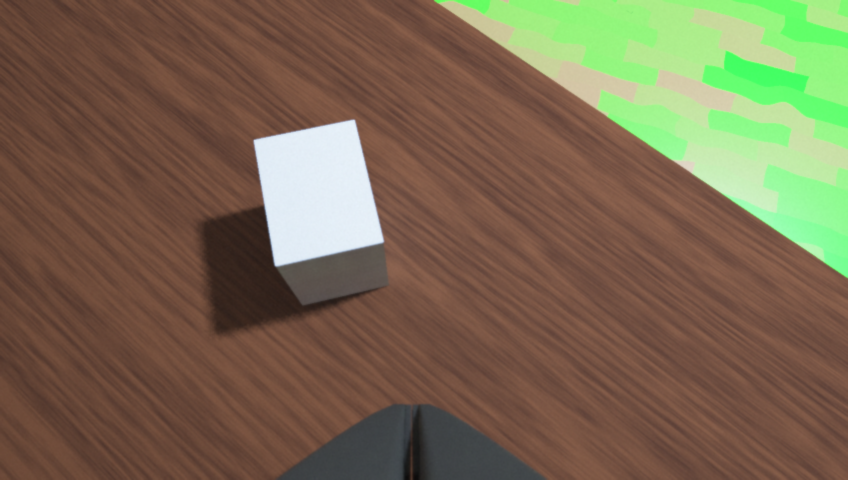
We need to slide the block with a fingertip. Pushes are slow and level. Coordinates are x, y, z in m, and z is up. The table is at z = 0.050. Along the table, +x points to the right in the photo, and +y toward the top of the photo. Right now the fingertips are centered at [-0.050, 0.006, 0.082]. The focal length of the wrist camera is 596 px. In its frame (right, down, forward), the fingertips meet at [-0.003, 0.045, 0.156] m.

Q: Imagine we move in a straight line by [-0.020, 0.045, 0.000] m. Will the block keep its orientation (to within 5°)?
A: Yes

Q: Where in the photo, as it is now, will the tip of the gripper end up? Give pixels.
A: [341, 250]

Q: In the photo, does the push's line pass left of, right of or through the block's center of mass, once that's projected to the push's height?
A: Through it

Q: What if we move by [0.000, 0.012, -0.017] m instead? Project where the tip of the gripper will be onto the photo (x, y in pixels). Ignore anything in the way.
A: [412, 375]
